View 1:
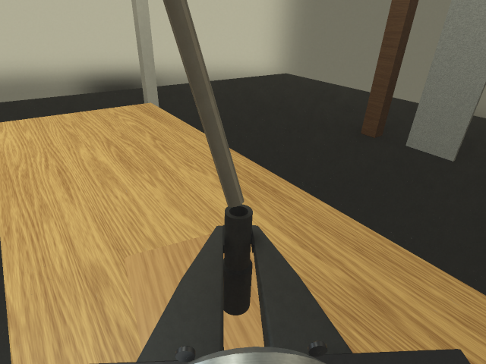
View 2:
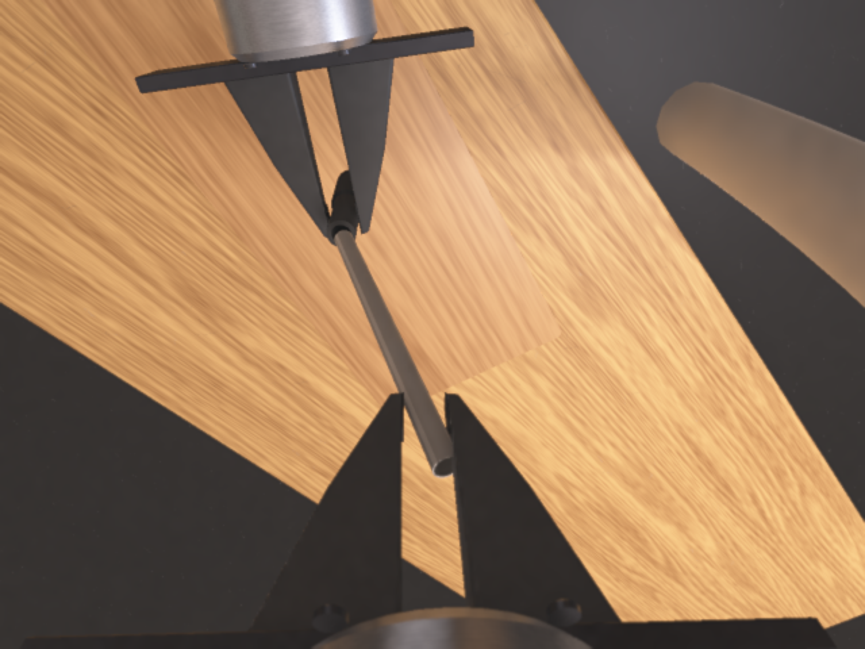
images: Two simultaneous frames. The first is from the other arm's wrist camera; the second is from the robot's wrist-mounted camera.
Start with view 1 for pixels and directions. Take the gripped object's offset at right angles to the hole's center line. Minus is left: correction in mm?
2 mm

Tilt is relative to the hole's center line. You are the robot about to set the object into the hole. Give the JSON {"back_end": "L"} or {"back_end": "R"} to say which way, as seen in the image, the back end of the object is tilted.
{"back_end": "L"}

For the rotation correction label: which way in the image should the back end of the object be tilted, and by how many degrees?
Right, 16.4°

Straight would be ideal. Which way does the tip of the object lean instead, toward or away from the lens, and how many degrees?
Toward the lens, 3.0°
